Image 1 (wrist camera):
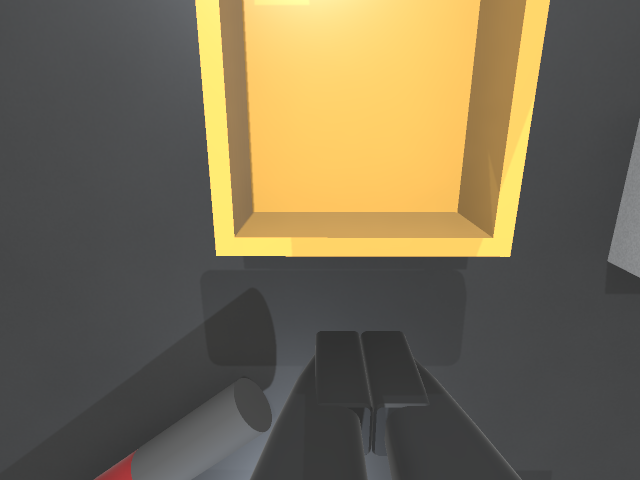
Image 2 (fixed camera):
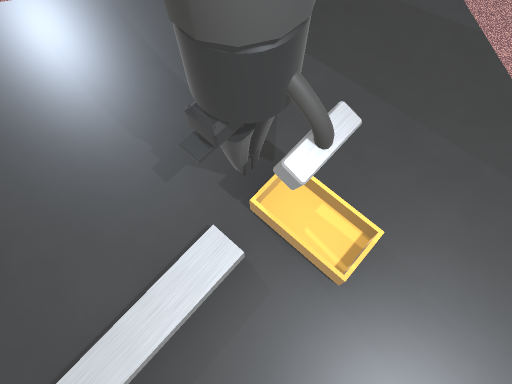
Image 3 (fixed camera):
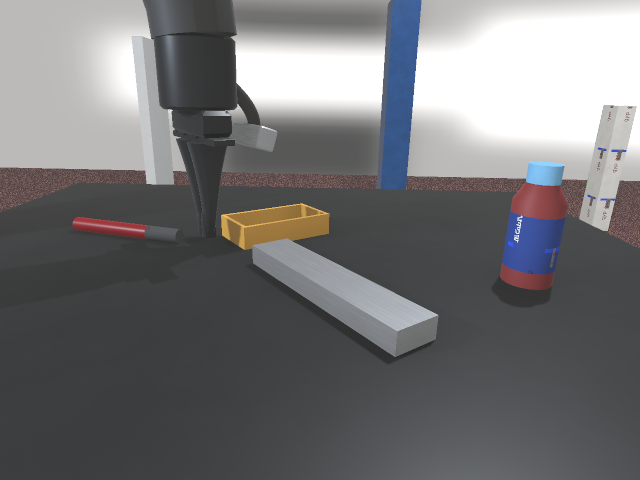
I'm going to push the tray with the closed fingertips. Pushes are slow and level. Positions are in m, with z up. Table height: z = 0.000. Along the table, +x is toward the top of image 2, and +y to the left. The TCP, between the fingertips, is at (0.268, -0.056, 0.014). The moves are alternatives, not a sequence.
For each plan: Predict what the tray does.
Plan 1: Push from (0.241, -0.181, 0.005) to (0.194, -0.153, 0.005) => It slides, and turns clockwise by about 30° (seen from above).
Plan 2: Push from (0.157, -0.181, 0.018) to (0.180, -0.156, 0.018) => It slides along with almost no turn.
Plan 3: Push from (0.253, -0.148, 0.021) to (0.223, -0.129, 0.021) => It slides along with almost no turn.
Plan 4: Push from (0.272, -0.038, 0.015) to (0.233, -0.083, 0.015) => It slides along with almost no turn.
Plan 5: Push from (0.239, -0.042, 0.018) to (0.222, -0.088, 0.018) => It slides along with almost no turn.
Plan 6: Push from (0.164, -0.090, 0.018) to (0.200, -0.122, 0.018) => It slides, and turns counterclockwise by about 15° (seen from above).
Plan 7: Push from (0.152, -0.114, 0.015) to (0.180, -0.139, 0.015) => It slides, and turns counterclockwise by about 25° (seen from above).
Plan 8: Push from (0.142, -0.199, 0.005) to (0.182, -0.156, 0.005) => It slides along with almost no turn.
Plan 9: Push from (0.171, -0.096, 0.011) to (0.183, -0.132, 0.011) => It slides, and turns counterclockwise by about 30° (seen from above).
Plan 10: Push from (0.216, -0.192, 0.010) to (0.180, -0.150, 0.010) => It slides, and turns clockwise by about 35° (seen from above).
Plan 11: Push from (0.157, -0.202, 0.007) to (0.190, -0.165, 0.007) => It slides along with almost no turn.
